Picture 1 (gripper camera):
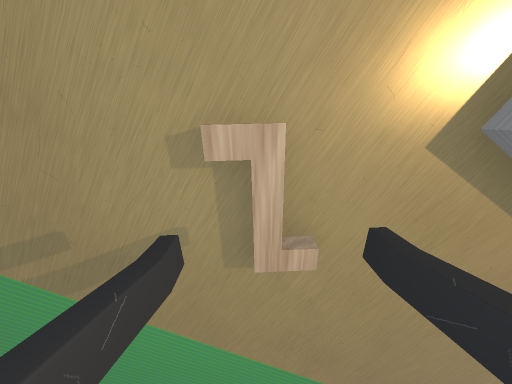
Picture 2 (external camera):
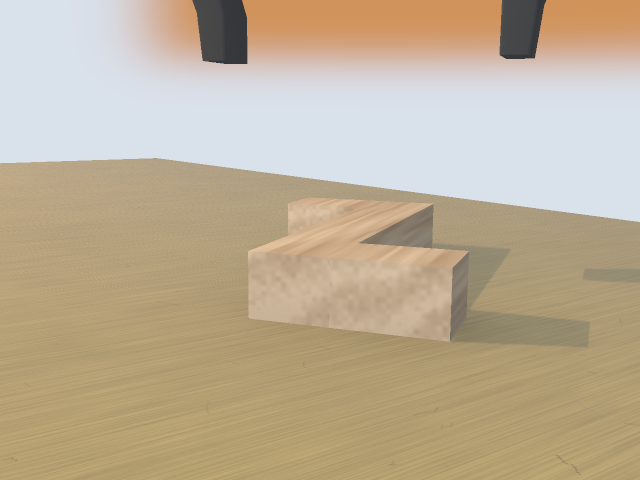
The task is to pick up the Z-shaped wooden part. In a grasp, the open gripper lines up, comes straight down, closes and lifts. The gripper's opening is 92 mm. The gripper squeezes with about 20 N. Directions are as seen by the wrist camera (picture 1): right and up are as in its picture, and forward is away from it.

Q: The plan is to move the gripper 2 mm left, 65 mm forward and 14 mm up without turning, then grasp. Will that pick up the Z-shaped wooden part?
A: Yes.

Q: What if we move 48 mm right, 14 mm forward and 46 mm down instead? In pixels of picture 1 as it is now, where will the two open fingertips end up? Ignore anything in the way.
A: (276, 323) and (434, 315)

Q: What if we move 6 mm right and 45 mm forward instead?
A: (214, 230) and (336, 226)

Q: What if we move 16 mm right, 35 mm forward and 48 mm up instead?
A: (226, 163) and (358, 159)
